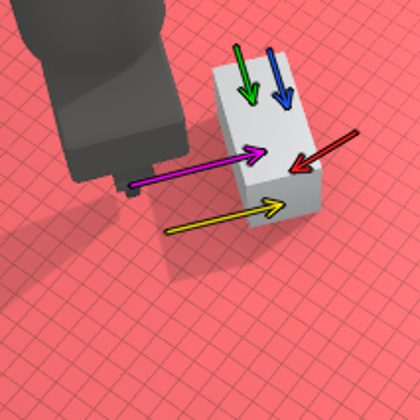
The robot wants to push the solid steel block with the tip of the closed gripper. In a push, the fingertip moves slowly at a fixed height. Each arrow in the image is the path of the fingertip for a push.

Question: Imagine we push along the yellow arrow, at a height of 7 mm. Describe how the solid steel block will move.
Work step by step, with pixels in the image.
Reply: The push goes from (166, 232) to (281, 204).
In the image, it goes mostly right.
The center of mass is at (267, 139). Projected to the push's height, it's at (267, 154).
The push's line passes below the center of mass.
Pushing right, below the center of mass, turns it counterclockwise.
Answer: It slides, and turns counterclockwise by about 30° (seen from above).
